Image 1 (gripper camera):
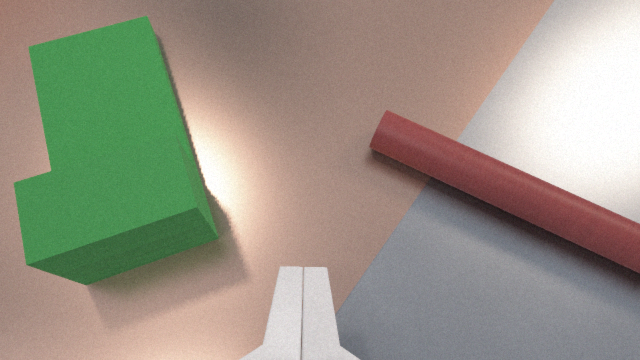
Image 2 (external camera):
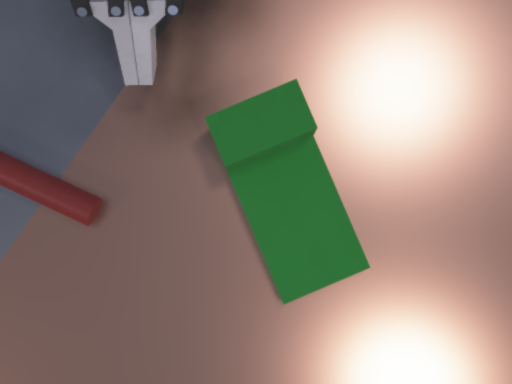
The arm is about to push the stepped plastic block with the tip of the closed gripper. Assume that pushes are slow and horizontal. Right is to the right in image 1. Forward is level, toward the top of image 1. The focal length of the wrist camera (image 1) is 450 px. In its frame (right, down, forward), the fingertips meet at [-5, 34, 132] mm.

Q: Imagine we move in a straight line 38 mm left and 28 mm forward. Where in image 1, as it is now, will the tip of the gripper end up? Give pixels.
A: [182, 203]

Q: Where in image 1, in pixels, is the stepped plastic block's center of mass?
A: [120, 162]

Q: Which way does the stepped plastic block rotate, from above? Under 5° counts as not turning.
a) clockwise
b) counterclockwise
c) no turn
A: c

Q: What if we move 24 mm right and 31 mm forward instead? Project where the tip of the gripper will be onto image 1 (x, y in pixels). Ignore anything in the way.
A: [379, 197]

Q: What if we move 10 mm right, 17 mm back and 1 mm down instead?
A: [337, 356]

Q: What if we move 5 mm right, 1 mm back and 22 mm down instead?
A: [317, 306]

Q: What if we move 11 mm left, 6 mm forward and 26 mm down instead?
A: [270, 286]

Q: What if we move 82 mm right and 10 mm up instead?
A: [597, 291]
